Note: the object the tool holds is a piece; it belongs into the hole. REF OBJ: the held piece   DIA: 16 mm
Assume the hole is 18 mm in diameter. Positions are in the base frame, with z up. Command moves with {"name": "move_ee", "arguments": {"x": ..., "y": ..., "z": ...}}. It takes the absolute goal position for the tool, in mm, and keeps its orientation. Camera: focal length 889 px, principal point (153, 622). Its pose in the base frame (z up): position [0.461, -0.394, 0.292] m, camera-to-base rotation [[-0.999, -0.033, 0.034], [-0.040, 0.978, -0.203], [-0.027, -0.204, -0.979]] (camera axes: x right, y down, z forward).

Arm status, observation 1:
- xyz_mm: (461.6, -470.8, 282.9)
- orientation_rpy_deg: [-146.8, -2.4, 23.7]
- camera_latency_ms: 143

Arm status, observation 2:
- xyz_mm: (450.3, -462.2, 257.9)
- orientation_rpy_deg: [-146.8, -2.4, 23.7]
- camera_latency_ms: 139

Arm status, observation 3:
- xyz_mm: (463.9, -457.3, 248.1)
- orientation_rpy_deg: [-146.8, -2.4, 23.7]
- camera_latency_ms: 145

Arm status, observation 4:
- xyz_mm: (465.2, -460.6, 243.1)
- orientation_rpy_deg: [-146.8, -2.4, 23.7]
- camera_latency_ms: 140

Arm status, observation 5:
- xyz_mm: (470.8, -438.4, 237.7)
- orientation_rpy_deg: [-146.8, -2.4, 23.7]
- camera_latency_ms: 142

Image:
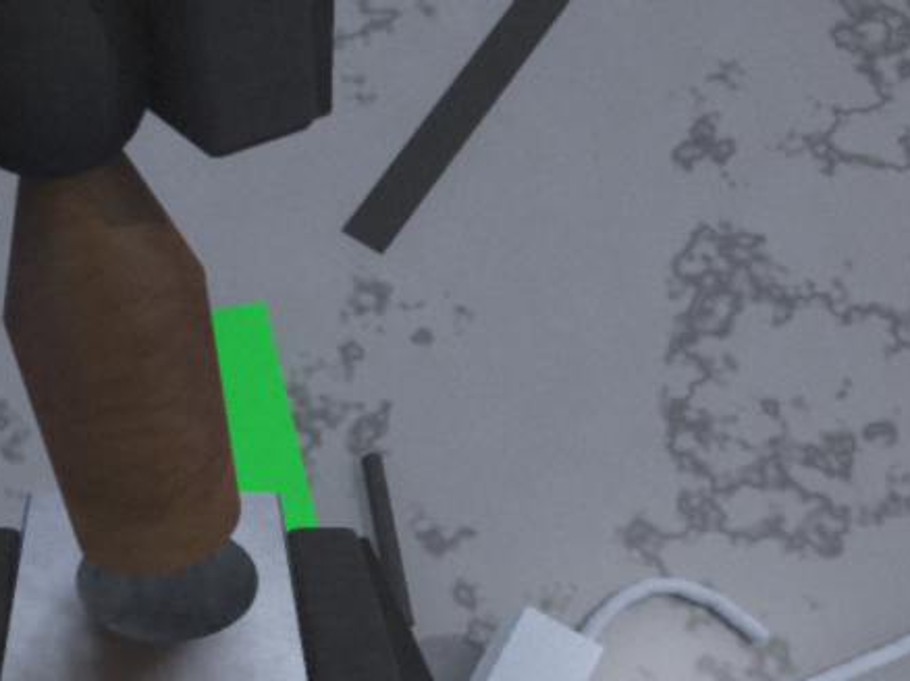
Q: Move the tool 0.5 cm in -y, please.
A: {"name": "move_ee", "arguments": {"x": 470.8, "y": -443.4, "z": 237.7}}

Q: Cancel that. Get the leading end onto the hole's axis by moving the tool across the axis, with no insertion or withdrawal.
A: {"name": "move_ee", "arguments": {"x": 469.9, "y": -437.2, "z": 238.5}}
